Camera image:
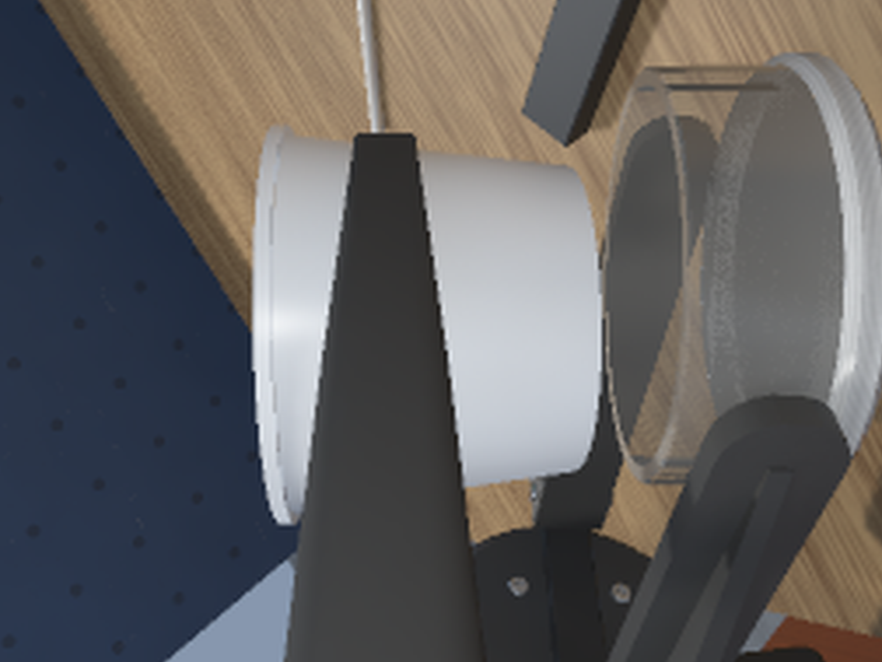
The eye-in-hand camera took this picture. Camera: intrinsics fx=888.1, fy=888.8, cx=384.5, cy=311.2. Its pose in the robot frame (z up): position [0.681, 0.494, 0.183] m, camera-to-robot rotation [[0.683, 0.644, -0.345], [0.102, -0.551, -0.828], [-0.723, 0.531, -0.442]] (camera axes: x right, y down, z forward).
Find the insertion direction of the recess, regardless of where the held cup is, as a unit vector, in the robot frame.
[0.71, 0.17, -0.68]

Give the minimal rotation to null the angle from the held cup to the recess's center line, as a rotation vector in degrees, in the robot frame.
[3, -4, 2]

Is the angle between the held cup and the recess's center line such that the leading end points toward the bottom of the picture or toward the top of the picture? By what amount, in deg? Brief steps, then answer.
Leading end at (565, 318)
30 mm back along its center line: (366, 322)
If it were straight, that would be at (367, 317)
The difference has a component of 4.2 px toward the bottom of the picture
At about 6.56 px/mm, that's 4.2 / 6.56 = 0.6 mm
Its back end leans asin(0.6 / 30) = 1° that way, so its leading end points toward the top of the picture
=> 1° up

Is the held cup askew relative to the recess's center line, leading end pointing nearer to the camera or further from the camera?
Further

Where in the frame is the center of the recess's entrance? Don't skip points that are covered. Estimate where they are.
(636, 277)

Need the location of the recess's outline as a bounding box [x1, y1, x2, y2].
[606, 85, 682, 464]

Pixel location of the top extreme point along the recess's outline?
(637, 90)

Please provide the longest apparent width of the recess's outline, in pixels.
380

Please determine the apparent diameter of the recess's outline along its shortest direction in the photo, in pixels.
77

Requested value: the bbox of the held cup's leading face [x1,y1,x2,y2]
[539, 166, 601, 469]

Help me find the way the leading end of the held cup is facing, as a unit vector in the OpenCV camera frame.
[1.00, -0.02, 0.00]

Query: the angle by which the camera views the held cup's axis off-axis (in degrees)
79

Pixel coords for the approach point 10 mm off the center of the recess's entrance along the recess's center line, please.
(571, 277)

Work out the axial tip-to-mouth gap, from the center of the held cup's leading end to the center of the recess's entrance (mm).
11.6

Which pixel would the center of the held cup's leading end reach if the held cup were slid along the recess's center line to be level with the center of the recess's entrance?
(643, 318)

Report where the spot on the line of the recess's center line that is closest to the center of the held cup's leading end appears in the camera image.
(561, 277)
